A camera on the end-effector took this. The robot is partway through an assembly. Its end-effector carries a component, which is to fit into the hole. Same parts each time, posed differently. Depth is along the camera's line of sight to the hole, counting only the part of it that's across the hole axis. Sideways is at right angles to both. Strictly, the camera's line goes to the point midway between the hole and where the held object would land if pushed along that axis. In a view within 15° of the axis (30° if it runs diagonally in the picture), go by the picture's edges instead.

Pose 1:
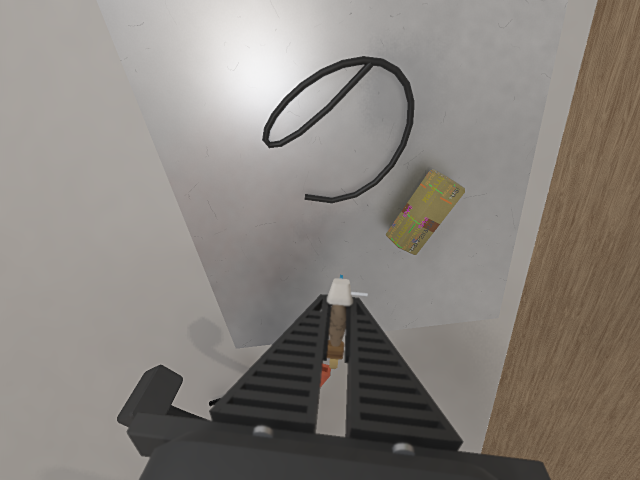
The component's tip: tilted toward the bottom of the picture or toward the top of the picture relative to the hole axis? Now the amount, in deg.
12 degrees down

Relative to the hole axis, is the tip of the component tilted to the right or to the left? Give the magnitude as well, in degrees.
15 degrees right

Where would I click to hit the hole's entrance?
(323, 368)

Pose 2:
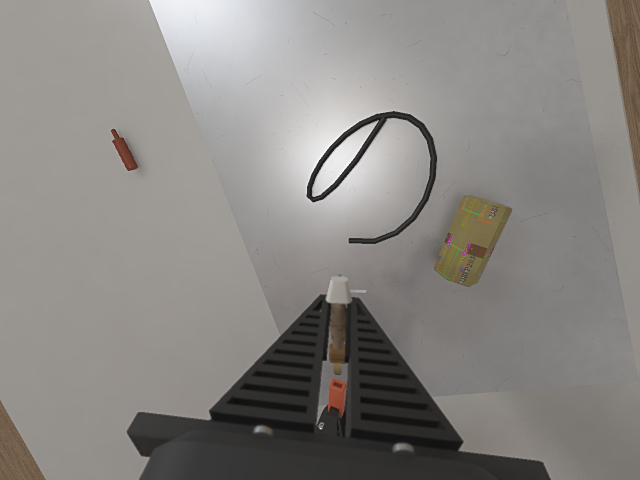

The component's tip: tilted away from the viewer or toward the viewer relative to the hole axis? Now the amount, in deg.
2 degrees toward

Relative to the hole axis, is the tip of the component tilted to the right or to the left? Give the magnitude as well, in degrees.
2 degrees right

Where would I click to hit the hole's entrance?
(337, 384)

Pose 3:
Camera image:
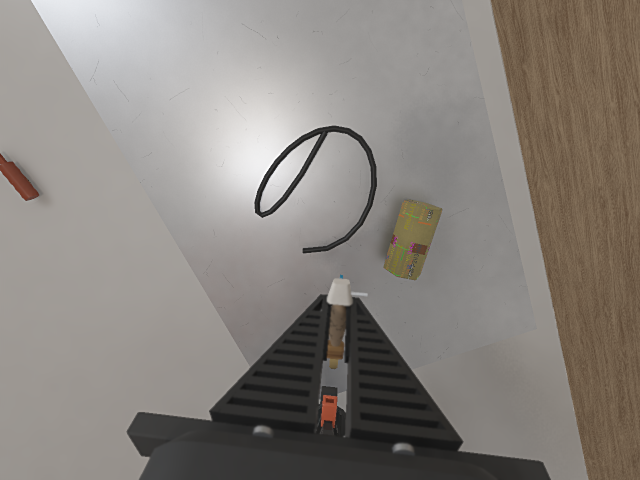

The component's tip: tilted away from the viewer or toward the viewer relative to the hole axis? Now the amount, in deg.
0 degrees

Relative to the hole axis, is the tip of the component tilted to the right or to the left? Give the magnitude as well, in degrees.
0 degrees

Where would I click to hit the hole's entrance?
(330, 400)

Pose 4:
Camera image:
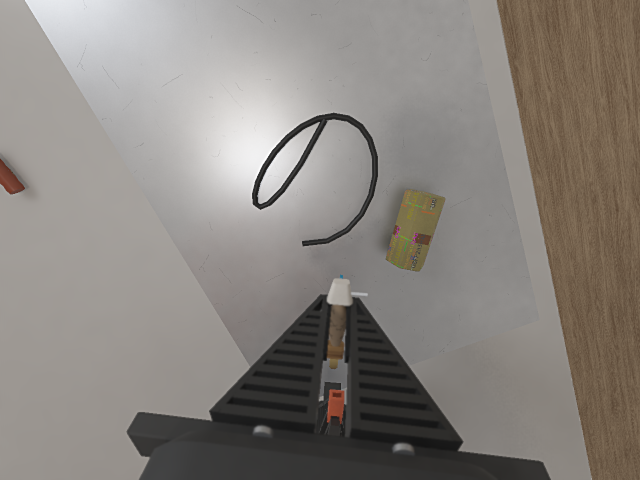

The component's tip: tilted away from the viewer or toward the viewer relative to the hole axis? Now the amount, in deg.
0 degrees

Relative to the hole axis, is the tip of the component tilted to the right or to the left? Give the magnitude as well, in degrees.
0 degrees

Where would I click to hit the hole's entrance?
(337, 394)

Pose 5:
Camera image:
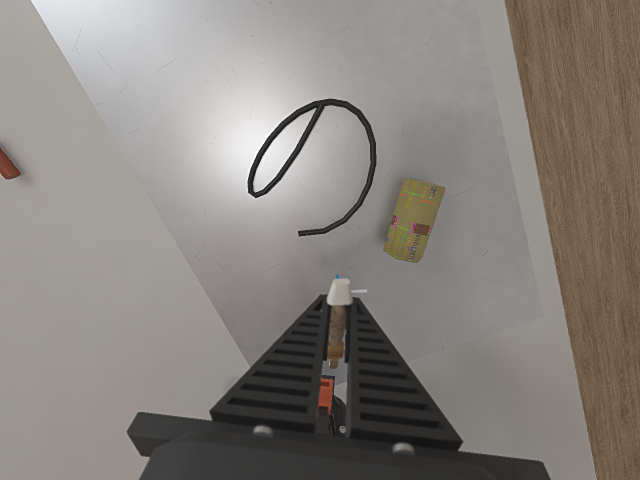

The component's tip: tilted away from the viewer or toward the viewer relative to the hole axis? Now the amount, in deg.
0 degrees

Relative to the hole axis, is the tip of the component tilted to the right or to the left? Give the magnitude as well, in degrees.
0 degrees

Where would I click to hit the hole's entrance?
(325, 383)

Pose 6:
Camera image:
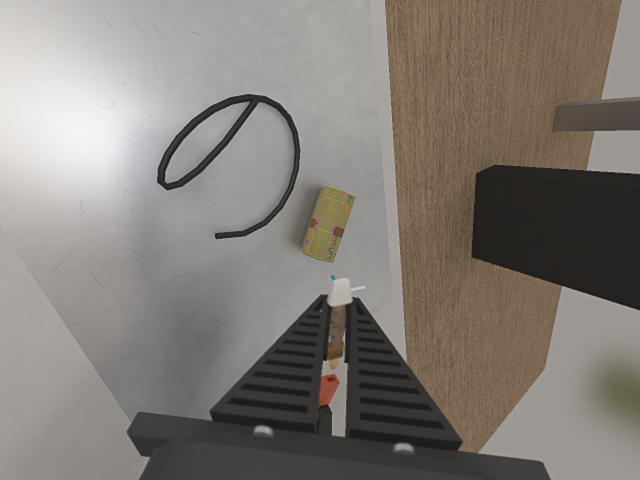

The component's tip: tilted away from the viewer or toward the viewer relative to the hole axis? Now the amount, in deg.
15 degrees away

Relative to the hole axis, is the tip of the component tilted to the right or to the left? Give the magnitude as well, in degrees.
12 degrees right

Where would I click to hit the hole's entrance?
(331, 378)

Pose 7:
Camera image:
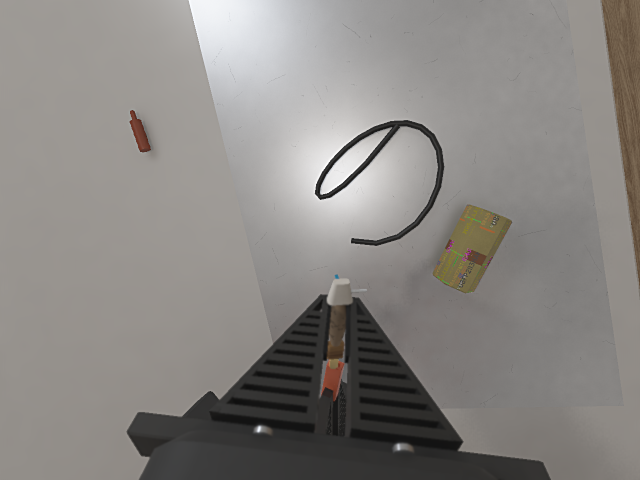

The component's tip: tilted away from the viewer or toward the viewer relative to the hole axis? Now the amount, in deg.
8 degrees away

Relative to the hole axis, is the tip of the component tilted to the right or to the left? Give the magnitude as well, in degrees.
4 degrees right

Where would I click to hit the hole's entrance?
(335, 363)
